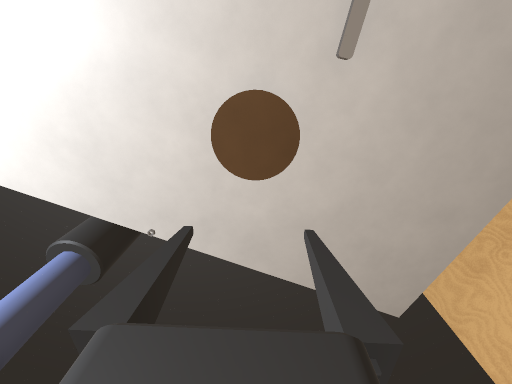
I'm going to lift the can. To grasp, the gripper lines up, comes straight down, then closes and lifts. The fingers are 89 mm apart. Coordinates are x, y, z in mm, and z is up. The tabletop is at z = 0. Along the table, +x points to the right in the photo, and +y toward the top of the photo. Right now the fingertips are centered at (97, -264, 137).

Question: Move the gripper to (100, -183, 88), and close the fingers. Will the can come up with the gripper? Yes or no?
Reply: Yes
